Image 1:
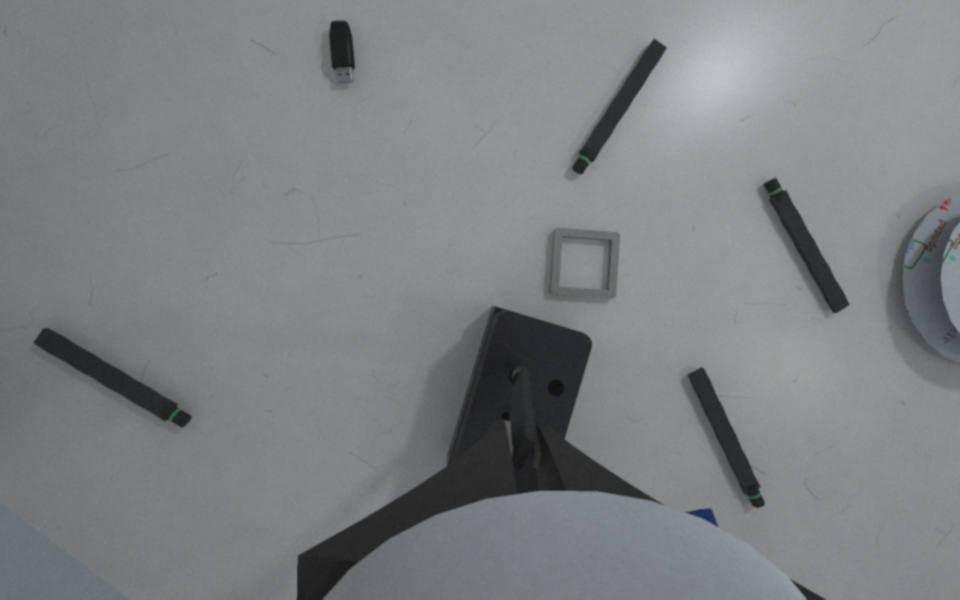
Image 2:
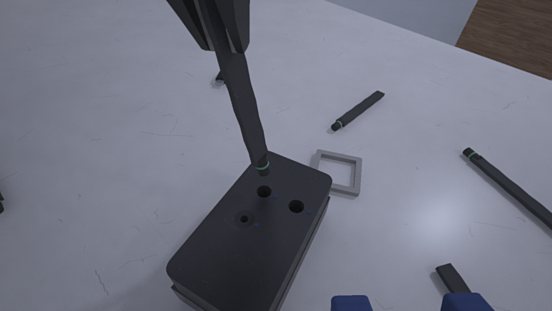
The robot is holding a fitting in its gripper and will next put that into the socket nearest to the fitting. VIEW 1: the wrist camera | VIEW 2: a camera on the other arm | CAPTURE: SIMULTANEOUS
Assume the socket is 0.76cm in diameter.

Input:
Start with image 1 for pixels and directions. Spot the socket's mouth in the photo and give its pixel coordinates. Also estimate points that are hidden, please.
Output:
[517, 377]
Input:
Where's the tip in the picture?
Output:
[520, 374]
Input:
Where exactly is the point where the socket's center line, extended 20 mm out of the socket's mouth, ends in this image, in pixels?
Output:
[525, 385]
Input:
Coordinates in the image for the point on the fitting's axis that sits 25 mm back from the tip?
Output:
[520, 391]
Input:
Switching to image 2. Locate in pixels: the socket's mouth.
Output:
[264, 191]
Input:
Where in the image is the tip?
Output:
[263, 171]
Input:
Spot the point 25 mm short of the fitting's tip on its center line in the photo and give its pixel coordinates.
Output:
[253, 134]
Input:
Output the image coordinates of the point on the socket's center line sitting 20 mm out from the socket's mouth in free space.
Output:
[263, 164]
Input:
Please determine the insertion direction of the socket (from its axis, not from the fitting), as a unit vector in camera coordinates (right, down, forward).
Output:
[-0.03, 0.70, 0.71]
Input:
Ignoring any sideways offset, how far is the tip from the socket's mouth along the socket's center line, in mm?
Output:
11.8 mm
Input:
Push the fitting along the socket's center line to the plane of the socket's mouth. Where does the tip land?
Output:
[264, 186]
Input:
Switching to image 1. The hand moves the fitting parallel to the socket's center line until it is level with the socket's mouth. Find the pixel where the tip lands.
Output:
[515, 370]
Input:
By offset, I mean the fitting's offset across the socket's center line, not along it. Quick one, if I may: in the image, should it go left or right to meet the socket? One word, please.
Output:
right
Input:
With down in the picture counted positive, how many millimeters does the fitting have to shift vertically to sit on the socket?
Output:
3.1 mm
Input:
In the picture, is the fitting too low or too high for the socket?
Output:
It's too high in the picture.
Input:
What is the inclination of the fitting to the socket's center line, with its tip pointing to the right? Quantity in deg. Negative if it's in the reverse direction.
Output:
9
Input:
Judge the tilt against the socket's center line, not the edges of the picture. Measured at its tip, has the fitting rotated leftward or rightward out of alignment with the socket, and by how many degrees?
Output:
Rightward, 9°
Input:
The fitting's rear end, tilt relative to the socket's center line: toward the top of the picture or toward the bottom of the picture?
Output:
down
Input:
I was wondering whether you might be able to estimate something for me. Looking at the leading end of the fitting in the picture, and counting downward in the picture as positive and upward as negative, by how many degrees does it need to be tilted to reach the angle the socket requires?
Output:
+5°
